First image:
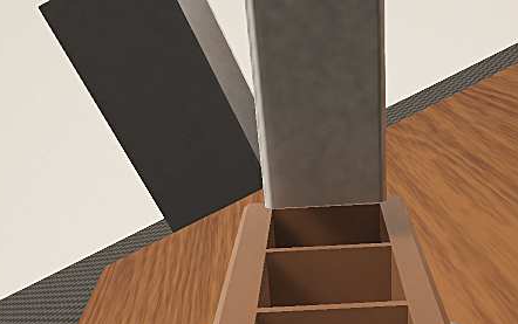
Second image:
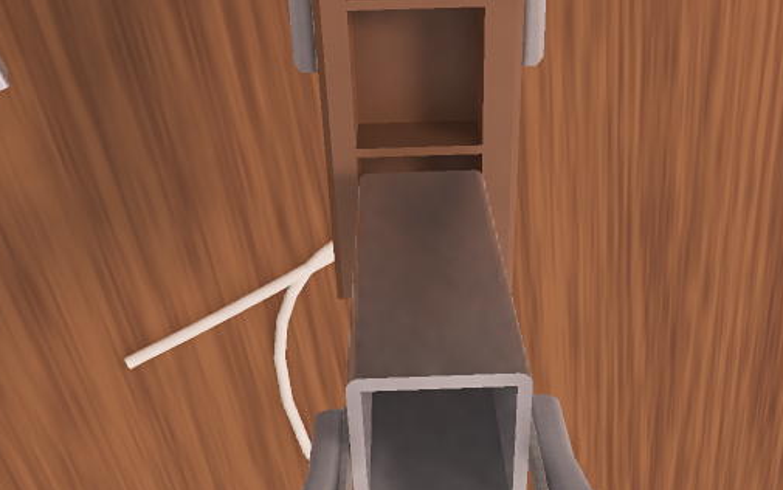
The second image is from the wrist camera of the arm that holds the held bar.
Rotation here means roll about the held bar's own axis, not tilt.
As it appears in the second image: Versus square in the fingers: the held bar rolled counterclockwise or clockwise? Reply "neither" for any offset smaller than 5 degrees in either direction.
neither
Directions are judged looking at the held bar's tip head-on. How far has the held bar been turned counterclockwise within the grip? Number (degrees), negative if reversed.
3
